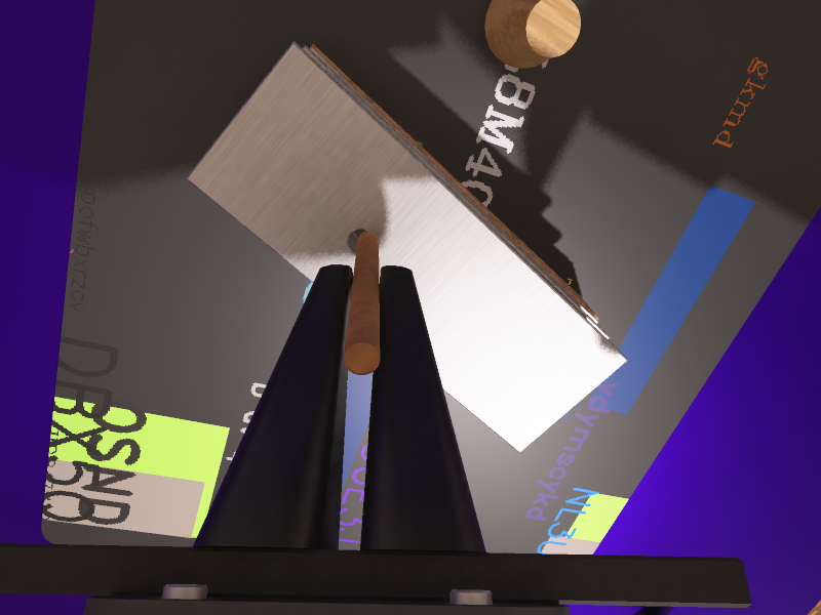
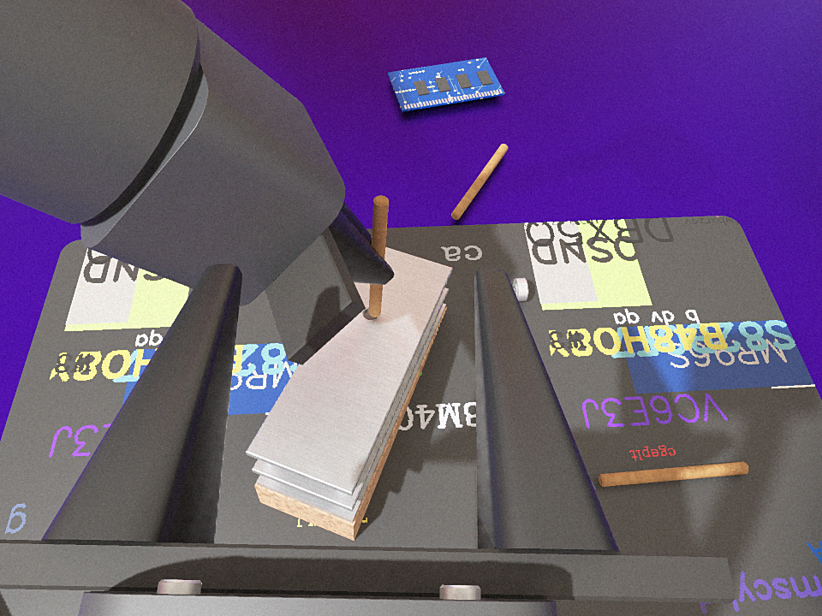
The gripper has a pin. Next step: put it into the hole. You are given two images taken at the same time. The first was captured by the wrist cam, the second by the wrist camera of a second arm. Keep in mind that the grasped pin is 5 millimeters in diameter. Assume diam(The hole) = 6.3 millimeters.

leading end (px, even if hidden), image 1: [368, 240]
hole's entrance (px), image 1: [360, 242]
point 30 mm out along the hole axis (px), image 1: [349, 283]
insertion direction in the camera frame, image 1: [-0.02, -0.37, 0.93]
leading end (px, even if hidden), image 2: [374, 313]
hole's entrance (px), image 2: [370, 313]
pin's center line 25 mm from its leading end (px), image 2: [376, 274]
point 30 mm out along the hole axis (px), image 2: [372, 263]
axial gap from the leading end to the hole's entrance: 2.0 mm
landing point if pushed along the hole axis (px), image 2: [374, 316]
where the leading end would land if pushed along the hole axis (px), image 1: [368, 238]
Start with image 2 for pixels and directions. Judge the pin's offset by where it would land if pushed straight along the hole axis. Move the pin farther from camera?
Yes
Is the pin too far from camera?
No
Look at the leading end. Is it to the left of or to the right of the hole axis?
right
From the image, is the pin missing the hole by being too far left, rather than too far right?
No
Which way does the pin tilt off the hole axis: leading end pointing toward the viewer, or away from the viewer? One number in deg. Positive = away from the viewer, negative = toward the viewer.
3
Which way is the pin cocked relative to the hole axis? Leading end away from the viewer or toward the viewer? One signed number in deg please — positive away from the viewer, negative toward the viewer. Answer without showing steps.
3
